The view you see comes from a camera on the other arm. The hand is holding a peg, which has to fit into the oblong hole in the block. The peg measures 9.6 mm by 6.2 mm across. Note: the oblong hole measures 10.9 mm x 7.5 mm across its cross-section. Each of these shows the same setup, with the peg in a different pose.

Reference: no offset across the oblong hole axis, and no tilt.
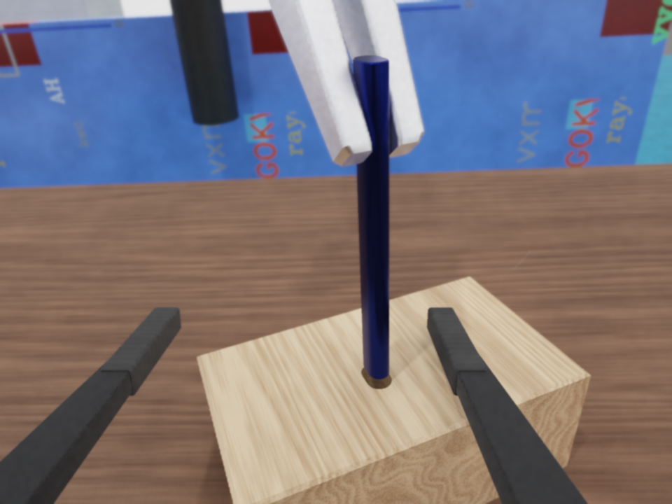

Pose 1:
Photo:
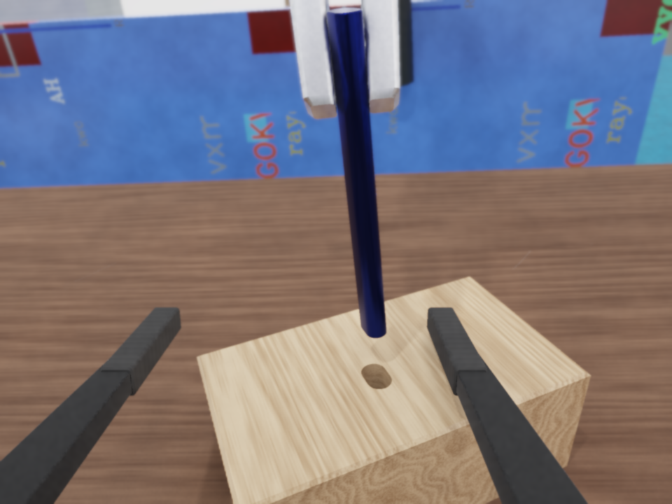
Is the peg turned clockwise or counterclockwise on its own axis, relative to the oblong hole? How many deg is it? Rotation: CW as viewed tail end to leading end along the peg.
0°
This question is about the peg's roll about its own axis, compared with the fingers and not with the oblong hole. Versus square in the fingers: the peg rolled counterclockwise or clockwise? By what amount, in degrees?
24° counterclockwise
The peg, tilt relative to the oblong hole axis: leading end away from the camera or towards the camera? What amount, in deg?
2° away
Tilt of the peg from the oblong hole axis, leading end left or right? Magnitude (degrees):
3° right
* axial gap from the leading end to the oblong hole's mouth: 12.1 mm

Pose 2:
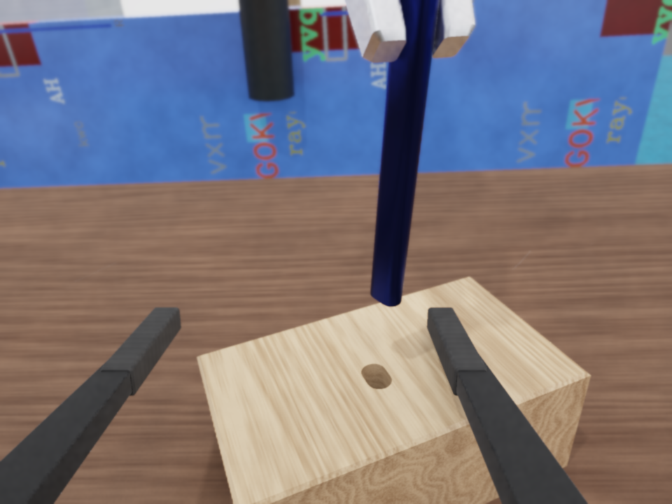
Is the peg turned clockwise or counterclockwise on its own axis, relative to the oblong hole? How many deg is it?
20° counterclockwise
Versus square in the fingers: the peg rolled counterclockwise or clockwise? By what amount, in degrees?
27° counterclockwise
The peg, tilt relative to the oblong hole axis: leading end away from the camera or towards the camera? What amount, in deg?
5° away
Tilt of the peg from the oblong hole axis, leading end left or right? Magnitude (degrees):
5° left
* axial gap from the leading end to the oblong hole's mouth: 25.3 mm

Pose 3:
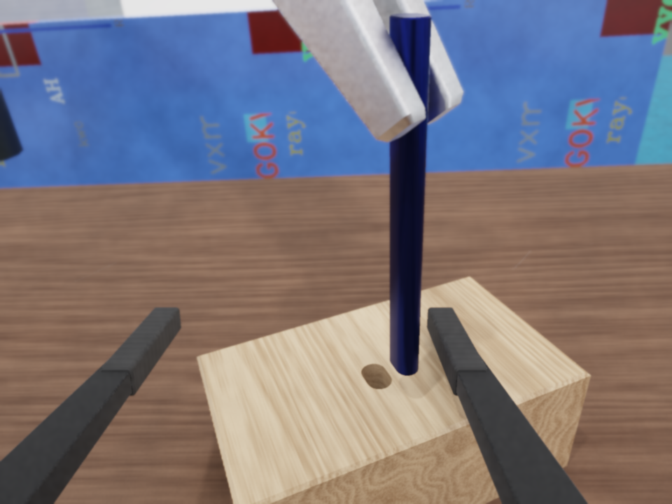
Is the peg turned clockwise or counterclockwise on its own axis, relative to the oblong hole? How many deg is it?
1° clockwise
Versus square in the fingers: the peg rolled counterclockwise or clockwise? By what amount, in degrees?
28° clockwise
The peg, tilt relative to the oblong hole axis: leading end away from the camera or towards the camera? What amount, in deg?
0°
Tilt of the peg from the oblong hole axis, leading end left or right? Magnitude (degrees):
0°
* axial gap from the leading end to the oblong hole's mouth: 11.5 mm

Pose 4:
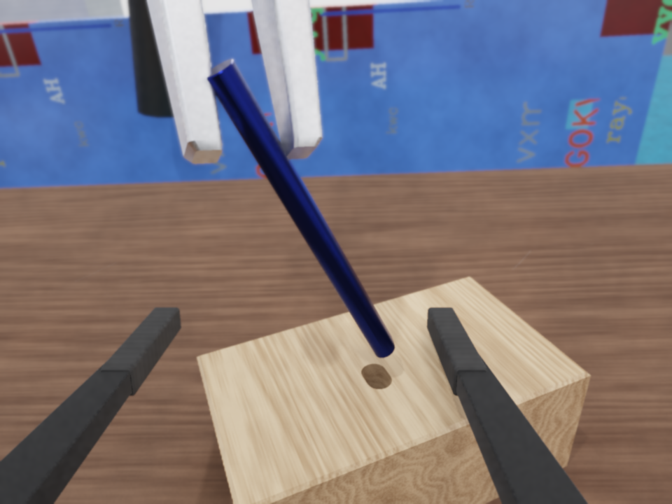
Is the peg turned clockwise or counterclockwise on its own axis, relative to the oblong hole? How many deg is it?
16° clockwise
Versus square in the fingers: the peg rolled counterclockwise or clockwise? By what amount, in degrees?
19° clockwise
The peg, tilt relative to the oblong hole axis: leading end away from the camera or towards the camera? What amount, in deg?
6° away
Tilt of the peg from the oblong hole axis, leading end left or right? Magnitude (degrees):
22° right
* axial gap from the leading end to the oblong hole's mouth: 10.5 mm

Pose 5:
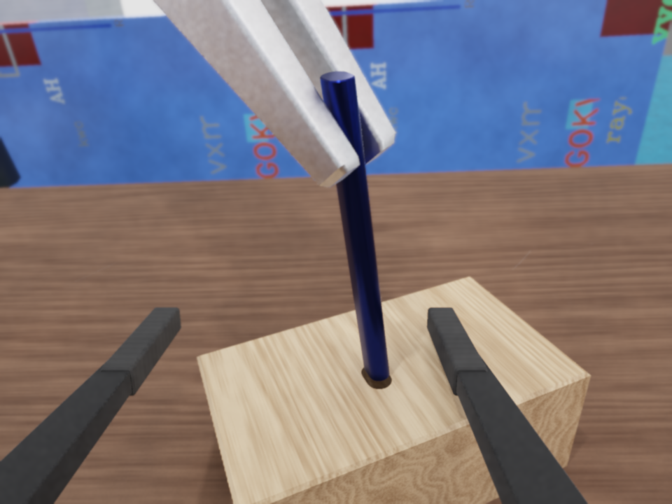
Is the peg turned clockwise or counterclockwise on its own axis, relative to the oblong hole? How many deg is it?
0°
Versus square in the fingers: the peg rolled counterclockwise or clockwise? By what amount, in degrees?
28° clockwise
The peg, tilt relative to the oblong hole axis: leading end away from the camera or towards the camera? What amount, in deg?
2° away
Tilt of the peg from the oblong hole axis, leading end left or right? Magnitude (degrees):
5° right
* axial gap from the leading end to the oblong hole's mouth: 0.4 mm

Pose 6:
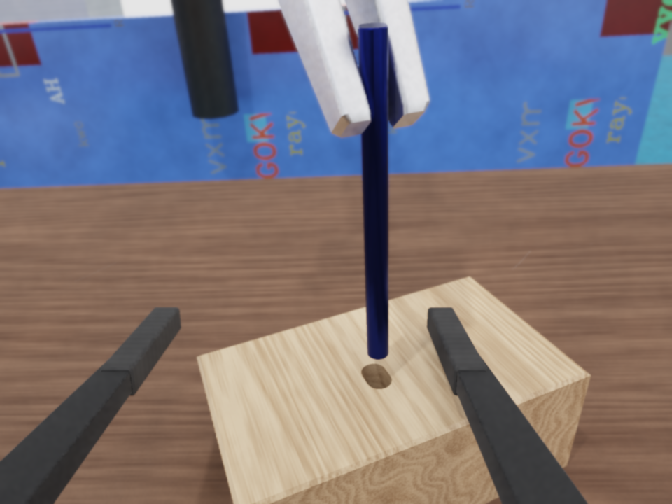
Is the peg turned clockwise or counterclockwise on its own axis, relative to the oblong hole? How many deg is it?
25° clockwise
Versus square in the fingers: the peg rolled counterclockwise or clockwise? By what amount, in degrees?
25° clockwise
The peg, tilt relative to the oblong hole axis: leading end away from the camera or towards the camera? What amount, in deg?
0°
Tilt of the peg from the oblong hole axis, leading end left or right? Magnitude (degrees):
0°
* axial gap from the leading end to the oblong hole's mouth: 9.1 mm

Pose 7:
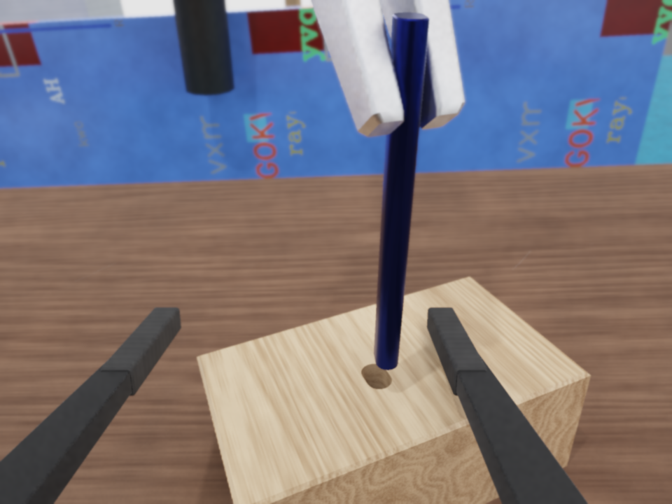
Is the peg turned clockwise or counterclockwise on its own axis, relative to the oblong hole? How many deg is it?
18° clockwise
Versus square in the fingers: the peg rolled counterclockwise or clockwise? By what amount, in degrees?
18° clockwise
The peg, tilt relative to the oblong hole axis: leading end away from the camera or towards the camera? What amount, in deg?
2° away
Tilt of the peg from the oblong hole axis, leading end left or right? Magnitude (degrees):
3° left
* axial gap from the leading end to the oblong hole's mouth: 11.7 mm
